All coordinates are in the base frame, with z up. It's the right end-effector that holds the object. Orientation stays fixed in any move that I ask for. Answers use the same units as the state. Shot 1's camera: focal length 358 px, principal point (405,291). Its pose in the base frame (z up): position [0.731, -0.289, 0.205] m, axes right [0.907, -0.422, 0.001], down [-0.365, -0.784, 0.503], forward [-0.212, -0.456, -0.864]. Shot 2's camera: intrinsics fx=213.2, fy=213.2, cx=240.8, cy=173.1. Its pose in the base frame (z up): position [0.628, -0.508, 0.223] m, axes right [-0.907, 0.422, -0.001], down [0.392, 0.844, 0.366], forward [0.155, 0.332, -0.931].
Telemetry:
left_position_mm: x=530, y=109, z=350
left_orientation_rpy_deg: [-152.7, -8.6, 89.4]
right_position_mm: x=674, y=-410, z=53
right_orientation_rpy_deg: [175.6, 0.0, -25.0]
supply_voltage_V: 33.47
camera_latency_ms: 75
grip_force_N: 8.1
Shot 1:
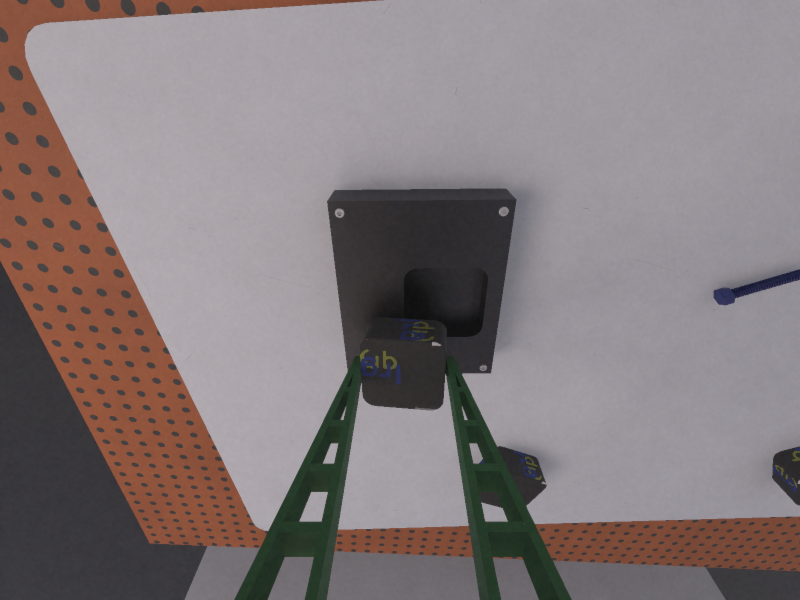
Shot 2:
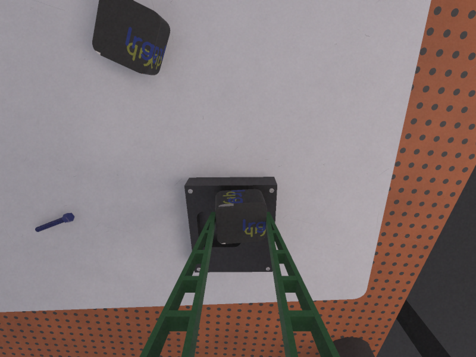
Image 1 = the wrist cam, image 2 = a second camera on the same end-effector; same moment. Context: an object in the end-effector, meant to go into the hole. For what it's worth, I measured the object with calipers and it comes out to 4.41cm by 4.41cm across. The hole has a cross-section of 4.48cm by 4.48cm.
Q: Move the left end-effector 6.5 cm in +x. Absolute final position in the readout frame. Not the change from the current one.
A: x=595, y=109, z=350
